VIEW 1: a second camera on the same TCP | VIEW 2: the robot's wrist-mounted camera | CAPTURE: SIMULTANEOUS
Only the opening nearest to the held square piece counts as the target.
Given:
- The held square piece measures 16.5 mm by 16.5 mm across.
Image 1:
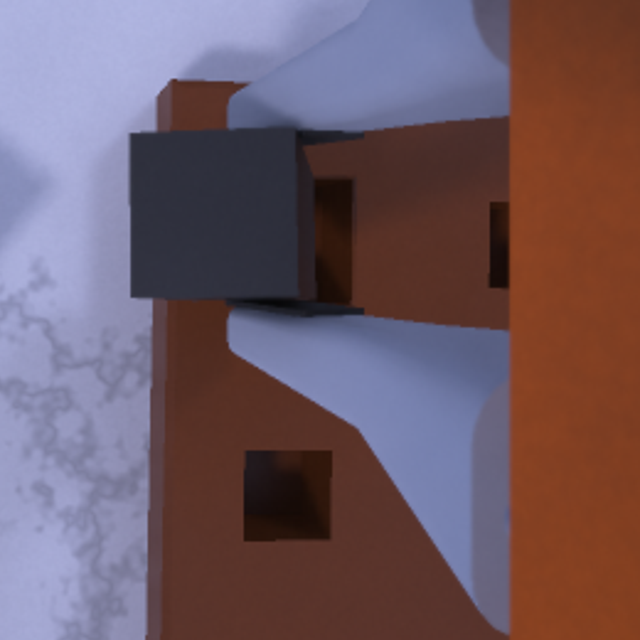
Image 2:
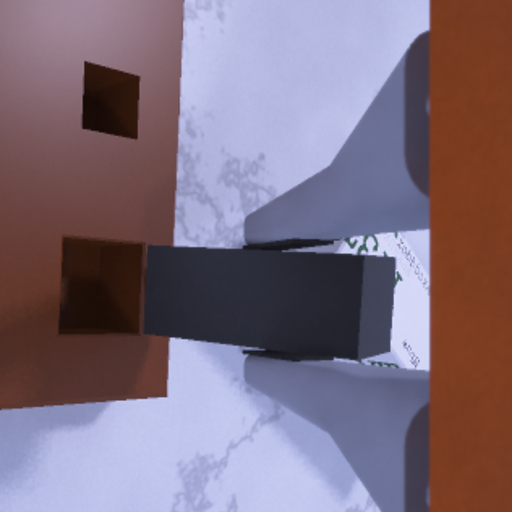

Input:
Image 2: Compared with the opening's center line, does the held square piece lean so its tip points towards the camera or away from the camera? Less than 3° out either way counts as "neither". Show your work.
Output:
Tip at (170, 289)
30 mm back along its center line: (314, 301)
If it were straight, that would be at (283, 293)
The difference has a component of 37.9 px away from the camera
At about 4.06 px/mm, that's 37.9 / 4.06 = 9.3 mm
Its back end leans asin(9.3 / 30) = 18° that way, so its tip points towards the camera
Answer: Towards

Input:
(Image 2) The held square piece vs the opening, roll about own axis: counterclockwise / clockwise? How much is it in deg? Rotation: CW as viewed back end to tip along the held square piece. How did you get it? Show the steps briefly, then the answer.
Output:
Across its tip, its midline runs from (168, 331) to (172, 246)
Matched to the opening, that would run from (167, 331) to (173, 246)
So it's rolled about 2° counterclockwise
Answer: Counterclockwise, 2°

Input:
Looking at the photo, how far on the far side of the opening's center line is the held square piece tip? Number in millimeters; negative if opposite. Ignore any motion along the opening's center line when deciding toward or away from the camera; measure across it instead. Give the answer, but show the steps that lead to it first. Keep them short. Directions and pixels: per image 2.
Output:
Image 2: tip at (170, 289), opening at (103, 287)
Image 1: tip at (253, 239), opening at (291, 240)
Let g be the gap along the axis, d the offset away from image 2's camera, and s the offset downward in image 2
s ≈ -0.3 mm
In image 2 it looks 12.8 mm out along the axis: 0.54 g + 0.84 d = 12.8
In image 1 it looks -5.1 mm out along the axis: 0.25 g - 0.96 d + 0.11 s = -5.1
Solving: g = 11.0 mm, d = 8.1 mm
Answer: 8.1

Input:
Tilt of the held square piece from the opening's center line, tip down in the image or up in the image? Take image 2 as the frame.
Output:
Up

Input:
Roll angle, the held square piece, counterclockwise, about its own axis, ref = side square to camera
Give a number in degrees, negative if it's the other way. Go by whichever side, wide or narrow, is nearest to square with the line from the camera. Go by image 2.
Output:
3
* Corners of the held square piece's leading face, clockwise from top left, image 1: (192, 180), (313, 176), (316, 299), (193, 300)
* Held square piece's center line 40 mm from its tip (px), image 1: (213, 213)
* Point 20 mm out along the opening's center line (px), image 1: (331, 236)
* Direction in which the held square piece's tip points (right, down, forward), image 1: [0.18, 0.08, 0.98]
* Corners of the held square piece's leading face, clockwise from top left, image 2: (147, 244), (195, 248), (191, 328), (143, 334)
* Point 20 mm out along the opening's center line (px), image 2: (164, 290)
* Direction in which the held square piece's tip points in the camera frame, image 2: [-0.85, -0.08, 0.53]
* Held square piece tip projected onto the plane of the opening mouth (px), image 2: (137, 287)
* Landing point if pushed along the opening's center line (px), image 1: (236, 240)

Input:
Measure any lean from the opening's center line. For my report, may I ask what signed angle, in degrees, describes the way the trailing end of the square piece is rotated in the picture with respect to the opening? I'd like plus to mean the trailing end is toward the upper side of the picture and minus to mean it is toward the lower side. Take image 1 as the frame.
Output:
+2°

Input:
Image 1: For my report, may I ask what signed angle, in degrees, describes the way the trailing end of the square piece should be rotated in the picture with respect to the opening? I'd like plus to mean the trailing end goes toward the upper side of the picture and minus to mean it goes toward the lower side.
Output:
-2°
